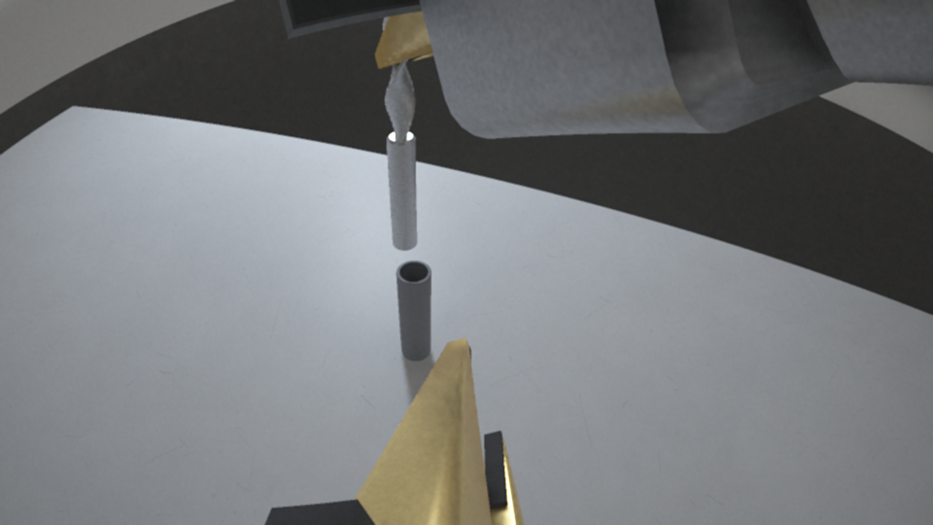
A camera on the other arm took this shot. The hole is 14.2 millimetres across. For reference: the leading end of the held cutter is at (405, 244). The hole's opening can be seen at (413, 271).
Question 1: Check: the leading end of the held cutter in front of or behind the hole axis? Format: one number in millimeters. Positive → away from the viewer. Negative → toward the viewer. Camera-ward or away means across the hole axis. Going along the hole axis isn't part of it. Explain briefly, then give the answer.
Leading end at (405, 244), hole at (413, 271)
Gap along the axis ≈ 11.9 mm
Pushed straight in, it lands at (405, 262)
Its miss has a component of 9.2 px away from the viewer
Scale that way ≈ 1.4 px/mm
Offset = 9.2 / 1.4 = 6.6 mm
So: 6.6
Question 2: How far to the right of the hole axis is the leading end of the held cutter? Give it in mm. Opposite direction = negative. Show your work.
Leading end at (405, 244), hole at (413, 271)
Gap along the axis ≈ 11.9 mm
Pushed straight in, it lands at (405, 262)
Its miss has a component of 7.8 px to the left
Scale that way ≈ 2.04 px/mm
Offset = 7.8 / 2.04 = 3.8 mm
So: -3.8
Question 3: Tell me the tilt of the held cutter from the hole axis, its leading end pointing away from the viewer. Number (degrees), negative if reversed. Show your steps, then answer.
If it were straight, the held cutter would be seen about 50° from end-on
It's seen about 51° from end-on
Its rear end leans 51 - 50 = 1° away from the viewer, so its leading end points toward the viewer
So: -1
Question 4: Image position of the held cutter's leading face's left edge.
(395, 244)
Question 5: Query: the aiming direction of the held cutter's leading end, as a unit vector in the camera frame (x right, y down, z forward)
[-0.05, 0.75, 0.66]
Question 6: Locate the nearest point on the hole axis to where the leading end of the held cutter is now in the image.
(413, 253)
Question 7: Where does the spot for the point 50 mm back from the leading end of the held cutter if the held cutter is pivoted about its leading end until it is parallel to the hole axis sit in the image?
(402, 152)
